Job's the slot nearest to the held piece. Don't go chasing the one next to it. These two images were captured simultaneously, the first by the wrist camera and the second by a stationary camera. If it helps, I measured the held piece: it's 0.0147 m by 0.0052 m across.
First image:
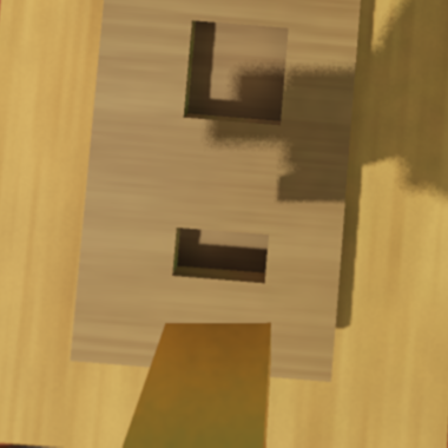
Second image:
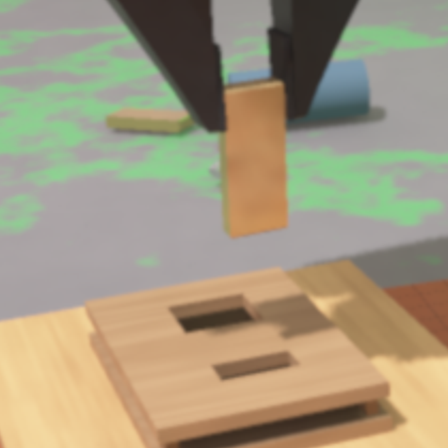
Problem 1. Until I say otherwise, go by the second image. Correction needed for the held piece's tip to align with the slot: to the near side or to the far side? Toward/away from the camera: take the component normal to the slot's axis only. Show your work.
The second image: tip at (255, 230), slot at (255, 365)
The first image: tip at (219, 336), slot at (220, 255)
Let g be the gap along the axis, d the offset away from the second image's camera, and s the offset to the right in the second image
s ≈ 2.9 mm
In the second image it looks 32.0 mm out along the axis: 0.92 g + 0.39 d = 32.0
In the first image it looks 9.4 mm out along the axis: 0.49 g - 0.87 d + 0.03 s = 9.4
Solving: g = 31.7 mm, d = 7.2 mm
=> Near side

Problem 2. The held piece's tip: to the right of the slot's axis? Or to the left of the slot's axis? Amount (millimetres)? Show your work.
Tip at (255, 230), slot at (255, 365)
Gap along the axis ≈ 31.7 mm
Pushed straight in, it lands at (266, 352)
Its miss has a component of 12.0 px right
Scale that way ≈ 4.13 px/mm
Offset = 12.0 / 4.13 = 2.9 mm
=> 2.9 mm right

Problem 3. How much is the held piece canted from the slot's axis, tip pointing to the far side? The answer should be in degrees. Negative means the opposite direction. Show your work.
If it were straight, the held piece would be seen about 72° from end-on
It's seen about 65° from end-on
Its rear end leans 72 - 65 = 7° to the near side, so its tip points to the far side
=> 7

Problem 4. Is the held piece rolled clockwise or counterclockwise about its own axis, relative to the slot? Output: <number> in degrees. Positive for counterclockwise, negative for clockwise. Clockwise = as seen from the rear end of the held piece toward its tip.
5
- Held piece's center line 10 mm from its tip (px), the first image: (205, 408)
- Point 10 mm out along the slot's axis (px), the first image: (211, 284)
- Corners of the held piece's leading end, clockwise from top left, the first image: (171, 323), (267, 323), (267, 348), (171, 349)
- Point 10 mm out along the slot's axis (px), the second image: (252, 326)
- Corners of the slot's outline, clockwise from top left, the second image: (210, 365), (288, 350), (300, 364), (221, 380)
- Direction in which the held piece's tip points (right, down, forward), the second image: [0.00, 0.91, 0.42]
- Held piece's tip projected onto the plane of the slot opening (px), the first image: (244, 227)

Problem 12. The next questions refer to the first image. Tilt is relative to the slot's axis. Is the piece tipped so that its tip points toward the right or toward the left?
Its tip points toward the left.
